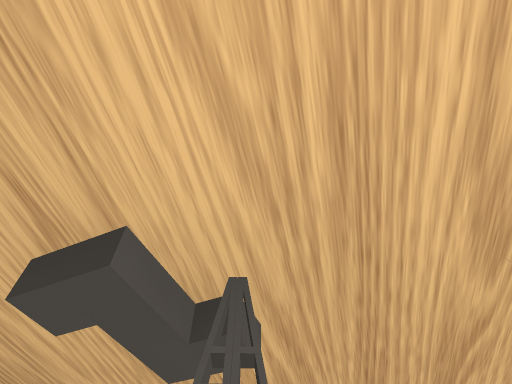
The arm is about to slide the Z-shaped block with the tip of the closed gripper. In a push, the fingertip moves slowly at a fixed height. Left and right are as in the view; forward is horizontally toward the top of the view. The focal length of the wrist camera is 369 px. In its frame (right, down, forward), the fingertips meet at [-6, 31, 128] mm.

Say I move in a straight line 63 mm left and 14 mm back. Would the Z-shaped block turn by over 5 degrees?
Yes.

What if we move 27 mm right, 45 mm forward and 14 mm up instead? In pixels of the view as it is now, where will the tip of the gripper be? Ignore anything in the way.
[340, 208]

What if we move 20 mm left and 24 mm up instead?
[168, 343]

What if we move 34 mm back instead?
[240, 335]
